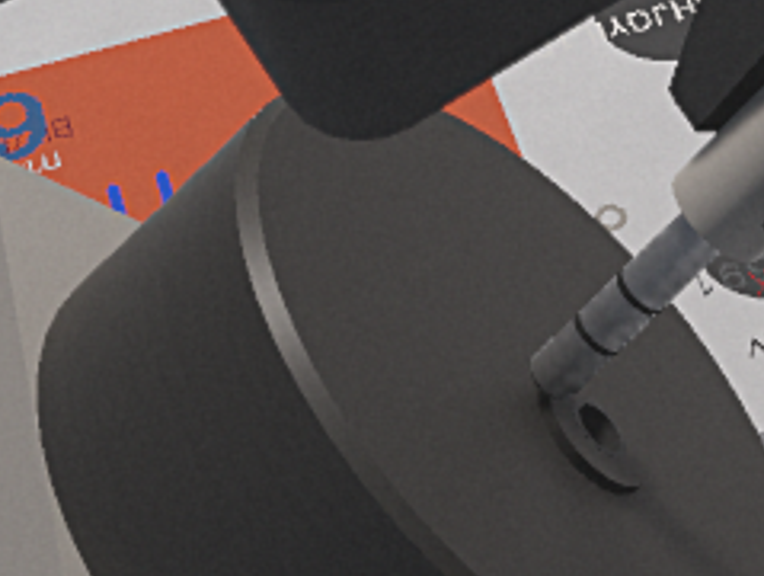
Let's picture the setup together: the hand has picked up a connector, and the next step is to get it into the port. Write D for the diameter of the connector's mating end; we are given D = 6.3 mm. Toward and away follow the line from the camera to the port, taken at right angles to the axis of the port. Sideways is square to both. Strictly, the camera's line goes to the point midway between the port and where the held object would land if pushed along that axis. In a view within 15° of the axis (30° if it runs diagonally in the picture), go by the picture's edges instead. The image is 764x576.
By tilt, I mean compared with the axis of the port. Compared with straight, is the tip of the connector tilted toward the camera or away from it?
The tip is tilted 3° away from the camera.

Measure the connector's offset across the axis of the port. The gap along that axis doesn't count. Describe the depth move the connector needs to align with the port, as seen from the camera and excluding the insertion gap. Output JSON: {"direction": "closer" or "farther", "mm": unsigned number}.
{"direction": "farther", "mm": 4}

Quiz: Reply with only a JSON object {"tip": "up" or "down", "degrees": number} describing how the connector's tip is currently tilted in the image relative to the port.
{"tip": "down", "degrees": 4}

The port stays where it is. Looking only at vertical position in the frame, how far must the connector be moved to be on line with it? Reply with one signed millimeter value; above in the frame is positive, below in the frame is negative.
-8 mm

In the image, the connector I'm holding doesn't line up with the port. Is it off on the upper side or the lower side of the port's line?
upper
